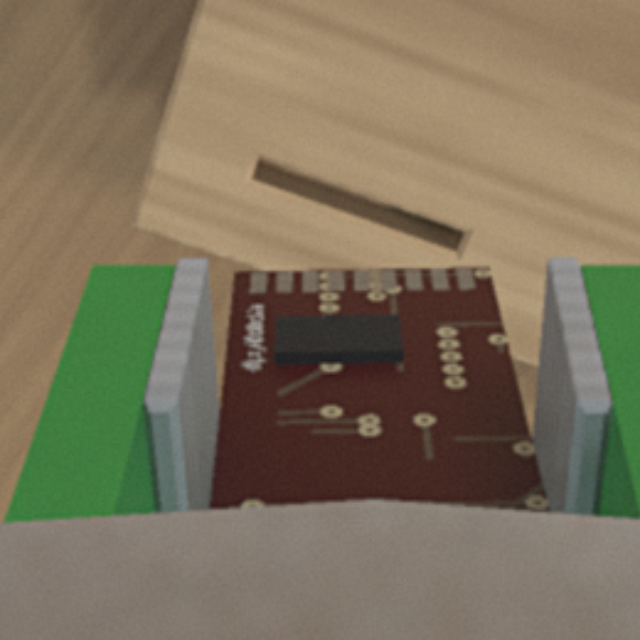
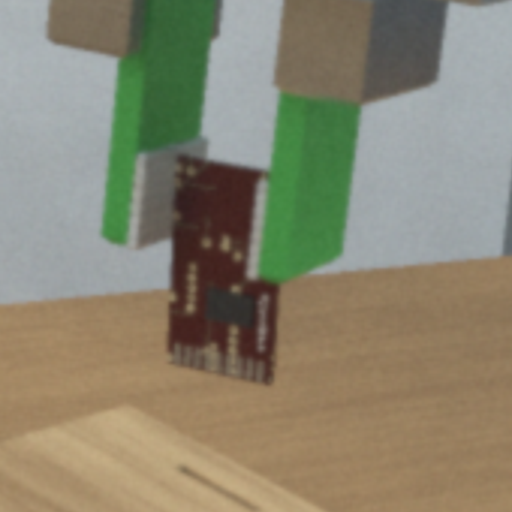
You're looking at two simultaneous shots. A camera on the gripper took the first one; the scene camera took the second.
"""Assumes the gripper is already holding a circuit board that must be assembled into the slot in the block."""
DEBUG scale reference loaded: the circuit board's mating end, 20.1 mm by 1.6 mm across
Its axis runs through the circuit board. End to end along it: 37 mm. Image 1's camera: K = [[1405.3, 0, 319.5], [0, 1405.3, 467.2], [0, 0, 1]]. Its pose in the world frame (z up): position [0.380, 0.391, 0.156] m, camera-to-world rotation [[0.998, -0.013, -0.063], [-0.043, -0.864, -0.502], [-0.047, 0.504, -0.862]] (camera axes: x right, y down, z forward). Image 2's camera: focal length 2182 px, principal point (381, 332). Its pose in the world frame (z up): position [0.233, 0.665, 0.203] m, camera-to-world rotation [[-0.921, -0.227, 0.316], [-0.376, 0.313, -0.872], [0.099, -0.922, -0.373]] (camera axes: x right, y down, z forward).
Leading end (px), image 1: (361, 277)
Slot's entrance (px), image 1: (358, 207)
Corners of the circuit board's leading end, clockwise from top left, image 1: (234, 270), (489, 265), (488, 284), (235, 288)
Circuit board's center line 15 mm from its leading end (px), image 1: (368, 370)
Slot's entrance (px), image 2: (220, 487)
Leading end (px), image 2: (219, 373)
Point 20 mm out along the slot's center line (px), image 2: (229, 384)
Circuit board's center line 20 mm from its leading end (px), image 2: (225, 262)
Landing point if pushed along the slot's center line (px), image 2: (210, 491)
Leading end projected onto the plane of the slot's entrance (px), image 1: (367, 182)
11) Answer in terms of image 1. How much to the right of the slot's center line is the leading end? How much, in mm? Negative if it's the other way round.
0.6
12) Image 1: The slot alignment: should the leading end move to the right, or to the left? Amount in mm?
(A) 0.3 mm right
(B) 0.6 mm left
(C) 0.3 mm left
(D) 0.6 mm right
B
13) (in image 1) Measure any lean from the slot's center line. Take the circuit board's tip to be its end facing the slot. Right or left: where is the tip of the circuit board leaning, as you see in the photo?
left
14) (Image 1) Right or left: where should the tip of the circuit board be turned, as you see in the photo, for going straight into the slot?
right
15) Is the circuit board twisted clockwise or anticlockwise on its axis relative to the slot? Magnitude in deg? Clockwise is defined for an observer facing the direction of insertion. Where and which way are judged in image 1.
20 degrees anticlockwise
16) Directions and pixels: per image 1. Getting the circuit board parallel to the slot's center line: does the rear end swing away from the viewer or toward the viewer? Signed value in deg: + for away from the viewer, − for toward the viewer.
-3
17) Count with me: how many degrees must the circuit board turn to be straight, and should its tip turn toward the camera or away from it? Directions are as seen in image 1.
3 degrees, away from the camera.
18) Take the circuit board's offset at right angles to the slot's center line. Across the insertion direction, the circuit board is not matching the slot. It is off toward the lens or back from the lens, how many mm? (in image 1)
Toward the lens, 2.5 mm.
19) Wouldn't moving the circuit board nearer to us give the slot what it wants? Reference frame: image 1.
No
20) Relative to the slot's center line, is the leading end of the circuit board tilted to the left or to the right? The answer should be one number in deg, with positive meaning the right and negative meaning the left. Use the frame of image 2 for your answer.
1
